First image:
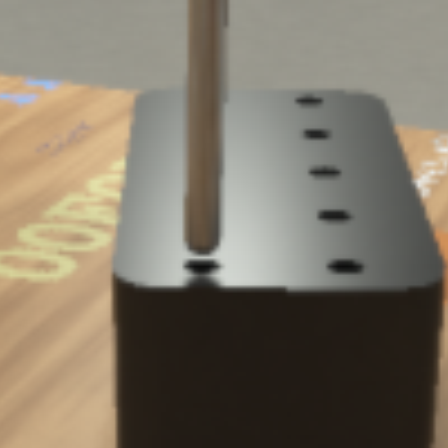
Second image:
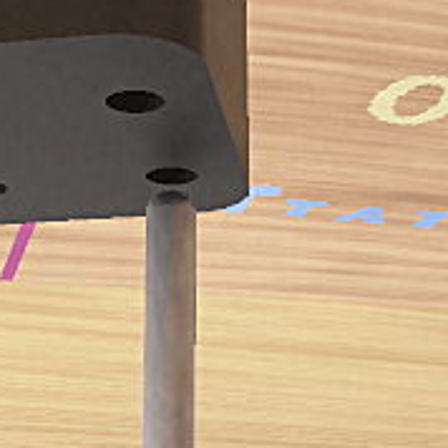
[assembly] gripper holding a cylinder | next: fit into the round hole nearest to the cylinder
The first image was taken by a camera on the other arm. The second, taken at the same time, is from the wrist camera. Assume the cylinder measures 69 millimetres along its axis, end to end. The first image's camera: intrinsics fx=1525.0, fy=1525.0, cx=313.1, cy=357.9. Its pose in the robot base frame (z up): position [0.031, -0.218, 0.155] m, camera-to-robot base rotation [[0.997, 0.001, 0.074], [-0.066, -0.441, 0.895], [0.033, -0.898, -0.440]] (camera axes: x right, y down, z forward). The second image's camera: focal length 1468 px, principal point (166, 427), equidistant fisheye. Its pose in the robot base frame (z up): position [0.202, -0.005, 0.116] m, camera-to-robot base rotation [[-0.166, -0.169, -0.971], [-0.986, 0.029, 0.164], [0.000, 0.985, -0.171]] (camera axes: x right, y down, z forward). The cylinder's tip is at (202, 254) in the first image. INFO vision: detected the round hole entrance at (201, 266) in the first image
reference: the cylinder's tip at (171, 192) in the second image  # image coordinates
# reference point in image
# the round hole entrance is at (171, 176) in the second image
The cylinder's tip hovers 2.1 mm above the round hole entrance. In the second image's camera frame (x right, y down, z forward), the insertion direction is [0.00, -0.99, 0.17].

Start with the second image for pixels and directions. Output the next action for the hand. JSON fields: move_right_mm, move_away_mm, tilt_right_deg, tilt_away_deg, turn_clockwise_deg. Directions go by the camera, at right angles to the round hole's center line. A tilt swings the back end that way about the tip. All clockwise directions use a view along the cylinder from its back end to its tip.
{"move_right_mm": 0.0, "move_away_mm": 0.0, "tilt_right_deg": 1, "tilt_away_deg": 1, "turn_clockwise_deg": 0}
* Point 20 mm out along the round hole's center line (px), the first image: (202, 153)
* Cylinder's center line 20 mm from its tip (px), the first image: (204, 141)
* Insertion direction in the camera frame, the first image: [-0.03, 0.90, 0.44]
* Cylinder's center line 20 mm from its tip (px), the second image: (169, 348)
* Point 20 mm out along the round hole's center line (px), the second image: (171, 332)
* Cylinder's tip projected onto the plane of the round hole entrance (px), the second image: (171, 176)
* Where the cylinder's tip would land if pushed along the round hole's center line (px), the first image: (202, 266)
